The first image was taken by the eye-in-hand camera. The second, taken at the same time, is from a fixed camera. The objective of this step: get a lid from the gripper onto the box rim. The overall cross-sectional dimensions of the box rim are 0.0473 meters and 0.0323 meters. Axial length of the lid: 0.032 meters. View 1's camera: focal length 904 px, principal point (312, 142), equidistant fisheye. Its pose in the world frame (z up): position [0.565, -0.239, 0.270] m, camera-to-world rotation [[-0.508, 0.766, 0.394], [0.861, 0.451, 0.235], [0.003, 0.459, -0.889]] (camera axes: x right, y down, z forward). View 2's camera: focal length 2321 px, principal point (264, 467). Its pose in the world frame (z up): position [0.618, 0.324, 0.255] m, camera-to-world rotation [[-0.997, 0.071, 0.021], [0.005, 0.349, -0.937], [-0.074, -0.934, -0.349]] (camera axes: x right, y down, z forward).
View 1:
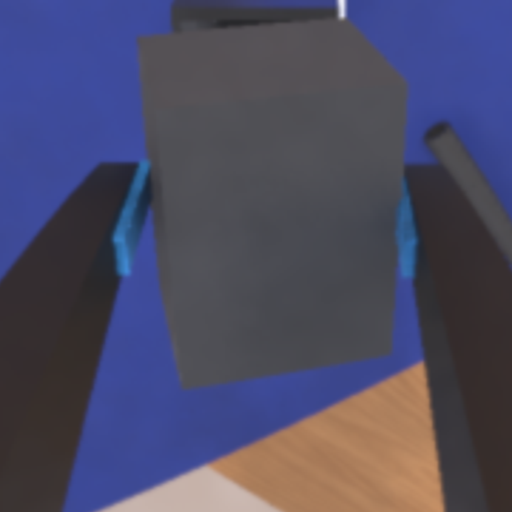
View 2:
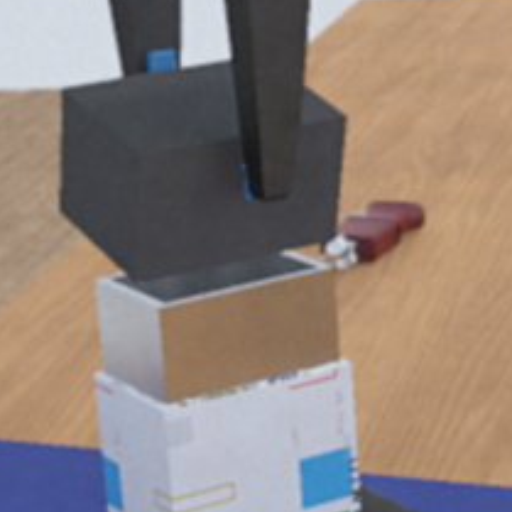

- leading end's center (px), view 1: (247, 158)
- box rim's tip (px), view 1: (256, 118)
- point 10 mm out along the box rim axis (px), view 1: (254, 141)
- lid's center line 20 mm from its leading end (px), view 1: (270, 210)
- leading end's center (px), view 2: (196, 227)
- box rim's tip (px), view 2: (213, 273)
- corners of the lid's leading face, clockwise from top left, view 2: (58, 212), (253, 174), (335, 241), (134, 284)
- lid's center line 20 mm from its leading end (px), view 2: (201, 149)
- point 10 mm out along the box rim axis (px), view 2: (210, 232)
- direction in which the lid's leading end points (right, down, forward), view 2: [-0.07, 0.84, 0.54]
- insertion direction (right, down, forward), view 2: [0.07, 0.93, 0.35]
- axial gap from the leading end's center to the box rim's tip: 12 mm
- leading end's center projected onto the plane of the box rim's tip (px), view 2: (201, 274)
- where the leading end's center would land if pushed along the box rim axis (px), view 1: (251, 131)
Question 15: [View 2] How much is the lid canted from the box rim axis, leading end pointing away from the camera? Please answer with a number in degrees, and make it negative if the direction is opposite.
13
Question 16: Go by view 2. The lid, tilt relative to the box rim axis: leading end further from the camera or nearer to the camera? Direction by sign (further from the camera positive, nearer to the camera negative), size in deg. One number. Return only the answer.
13
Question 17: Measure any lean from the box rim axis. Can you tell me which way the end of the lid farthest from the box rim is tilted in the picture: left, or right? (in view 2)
Right
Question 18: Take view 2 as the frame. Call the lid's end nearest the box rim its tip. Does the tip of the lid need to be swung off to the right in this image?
Yes.
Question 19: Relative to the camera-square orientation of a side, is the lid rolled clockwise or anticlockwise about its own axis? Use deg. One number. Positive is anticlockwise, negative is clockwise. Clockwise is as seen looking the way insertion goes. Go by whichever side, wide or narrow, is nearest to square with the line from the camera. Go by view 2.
31
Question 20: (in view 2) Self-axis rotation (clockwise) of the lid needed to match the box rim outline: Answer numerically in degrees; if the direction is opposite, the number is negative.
0
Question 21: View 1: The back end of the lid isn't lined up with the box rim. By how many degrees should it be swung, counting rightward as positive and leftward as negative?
-15°
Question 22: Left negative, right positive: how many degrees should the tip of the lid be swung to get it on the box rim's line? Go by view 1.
15°
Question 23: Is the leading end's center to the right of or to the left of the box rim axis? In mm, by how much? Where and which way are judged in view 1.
1 mm left
